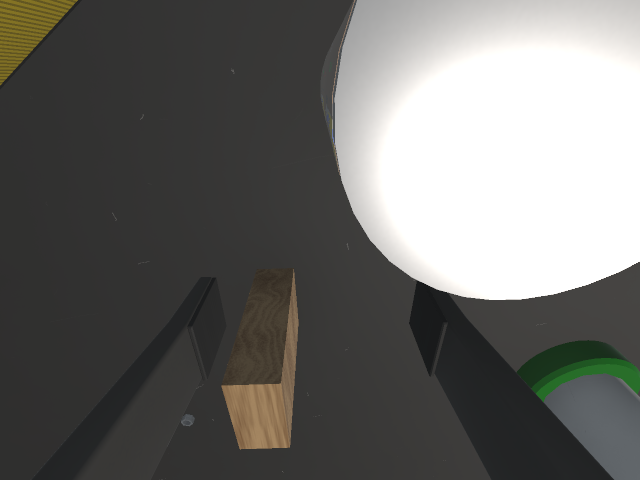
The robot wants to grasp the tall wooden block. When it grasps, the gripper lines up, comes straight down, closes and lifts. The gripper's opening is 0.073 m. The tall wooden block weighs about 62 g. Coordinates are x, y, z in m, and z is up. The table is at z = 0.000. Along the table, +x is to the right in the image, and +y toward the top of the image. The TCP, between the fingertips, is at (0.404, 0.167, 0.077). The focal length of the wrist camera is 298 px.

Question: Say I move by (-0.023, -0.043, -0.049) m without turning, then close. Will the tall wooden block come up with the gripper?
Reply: Yes.
